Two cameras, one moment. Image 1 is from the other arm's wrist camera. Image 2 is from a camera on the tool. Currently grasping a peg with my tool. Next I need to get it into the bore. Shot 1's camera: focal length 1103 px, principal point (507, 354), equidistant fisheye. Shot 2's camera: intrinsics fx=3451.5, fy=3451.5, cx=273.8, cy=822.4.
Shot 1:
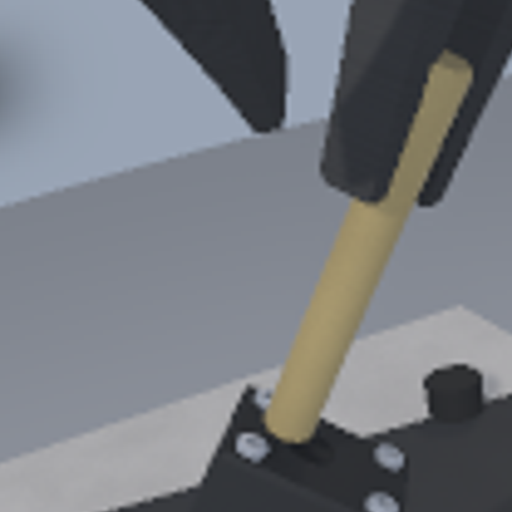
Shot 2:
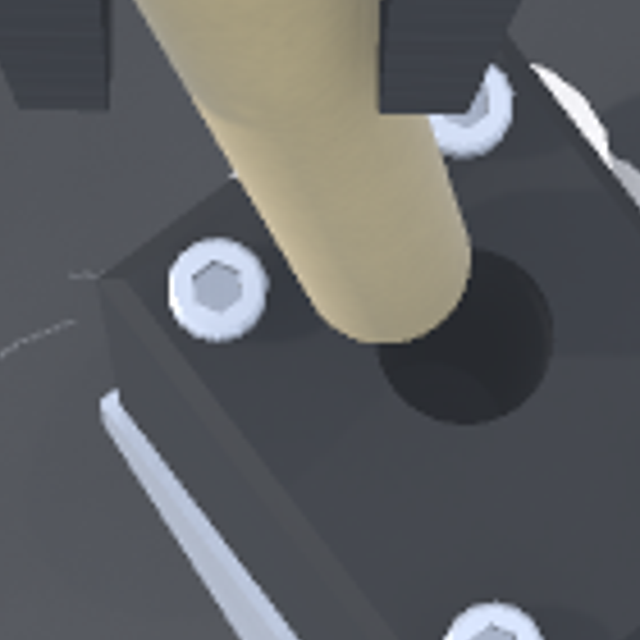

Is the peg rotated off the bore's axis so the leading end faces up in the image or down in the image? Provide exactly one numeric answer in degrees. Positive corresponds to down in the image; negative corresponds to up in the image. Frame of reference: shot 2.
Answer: 0
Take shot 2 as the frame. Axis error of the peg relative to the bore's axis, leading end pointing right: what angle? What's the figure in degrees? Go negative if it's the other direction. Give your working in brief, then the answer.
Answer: Leading end at (386, 261)
50 mm back along its center line: (288, 43)
If it were straight, that would be at (432, 38)
The difference has a component of 144.3 px left
At about 21.07 px/mm, that's 144.3 / 21.07 = 6.8 mm
Its tail end leans asin(6.8 / 50) = 8° that way, so its leading end points right
So: 8
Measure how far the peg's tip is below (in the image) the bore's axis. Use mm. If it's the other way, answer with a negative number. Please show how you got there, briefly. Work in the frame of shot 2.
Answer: Leading end at (386, 261), bore at (464, 336)
Gap along the axis ≈ 3.0 mm
Pushed straight in, it lands at (384, 271)
Its miss has a component of 63.9 px up in the image
Scale that way ≈ 15.81 px/mm
Offset = 63.9 / 15.81 = 4.0 mm
So: -4.0
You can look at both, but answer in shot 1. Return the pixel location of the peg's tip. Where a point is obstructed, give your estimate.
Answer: (288, 426)
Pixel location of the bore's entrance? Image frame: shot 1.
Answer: (311, 446)
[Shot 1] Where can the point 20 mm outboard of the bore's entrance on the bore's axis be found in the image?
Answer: (352, 370)
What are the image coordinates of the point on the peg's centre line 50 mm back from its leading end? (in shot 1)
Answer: (375, 219)
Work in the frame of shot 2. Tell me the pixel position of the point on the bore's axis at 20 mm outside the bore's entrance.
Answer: (488, 269)
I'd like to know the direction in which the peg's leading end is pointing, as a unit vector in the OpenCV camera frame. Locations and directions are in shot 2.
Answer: [0.13, 0.05, 0.99]
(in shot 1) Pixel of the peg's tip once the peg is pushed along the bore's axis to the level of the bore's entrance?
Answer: (282, 437)
